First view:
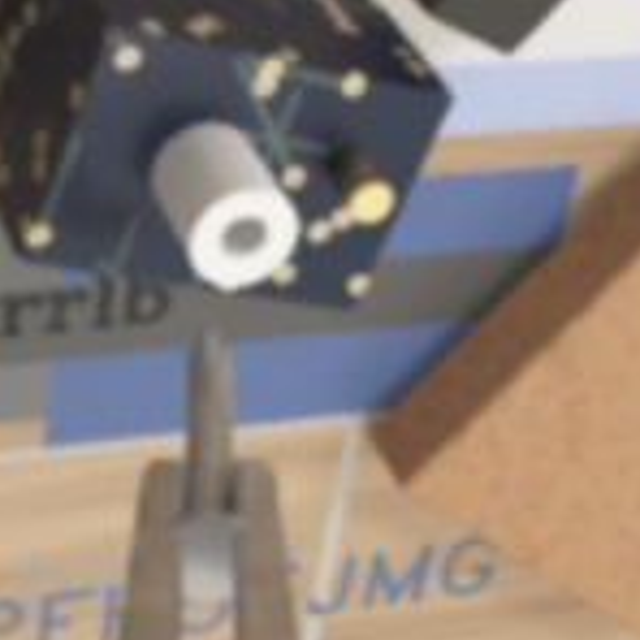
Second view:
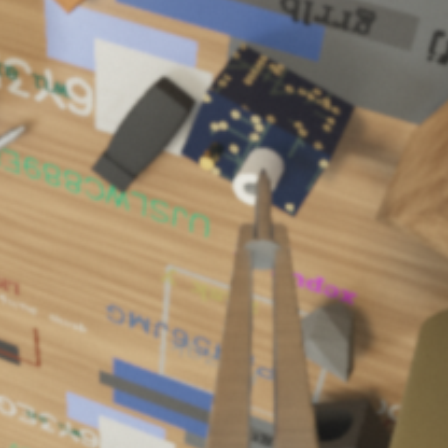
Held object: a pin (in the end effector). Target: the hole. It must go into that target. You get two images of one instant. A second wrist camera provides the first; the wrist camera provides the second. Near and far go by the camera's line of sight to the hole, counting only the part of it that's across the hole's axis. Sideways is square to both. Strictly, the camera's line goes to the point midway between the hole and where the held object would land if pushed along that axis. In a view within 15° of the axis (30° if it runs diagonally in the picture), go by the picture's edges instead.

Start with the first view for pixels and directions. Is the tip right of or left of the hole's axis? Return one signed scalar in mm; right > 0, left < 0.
-6.2
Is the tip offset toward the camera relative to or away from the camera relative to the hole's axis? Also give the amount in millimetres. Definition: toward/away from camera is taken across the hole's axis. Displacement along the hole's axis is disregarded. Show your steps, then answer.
The first view: tip at (209, 320), hole at (244, 238)
The second view: tip at (263, 168), hole at (251, 189)
Let g be the gap along the axis, d the offset away from the first view's camera, and s the offset to the right in the first view
s ≈ -6.2 mm
In the first view it looks 4.6 mm out along the axis: 0.64 g + 0.77 d + 0.02 s = 4.6
In the second view it looks -5.9 mm out along the axis: 0.68 g - 0.5 d + 0.54 s = -5.9
Solving: g = 0.5 mm, d = 5.7 mm
Final answer: 5.7 mm away
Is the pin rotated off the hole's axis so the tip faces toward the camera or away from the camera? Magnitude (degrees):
8° away
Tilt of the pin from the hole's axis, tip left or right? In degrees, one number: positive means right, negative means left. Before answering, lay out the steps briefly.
Tip at (209, 320)
30 mm back along its center line: (208, 555)
If it were straight, that would be at (332, 540)
The difference has a component of 113.5 px left
At about 12.79 px/mm, that's 113.5 / 12.79 = 8.9 mm
Its back end leans asin(8.9 / 30) = 17° that way, so its tip points right
Final answer: 17
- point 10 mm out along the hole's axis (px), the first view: (283, 304)
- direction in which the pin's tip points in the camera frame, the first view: [-0.01, -0.62, 0.79]
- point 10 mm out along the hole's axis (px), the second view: (237, 214)
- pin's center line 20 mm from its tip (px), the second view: (263, 222)
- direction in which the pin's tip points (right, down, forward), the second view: [-0.01, -0.62, 0.79]
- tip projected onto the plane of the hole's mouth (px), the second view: (264, 167)
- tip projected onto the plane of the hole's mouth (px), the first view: (207, 317)
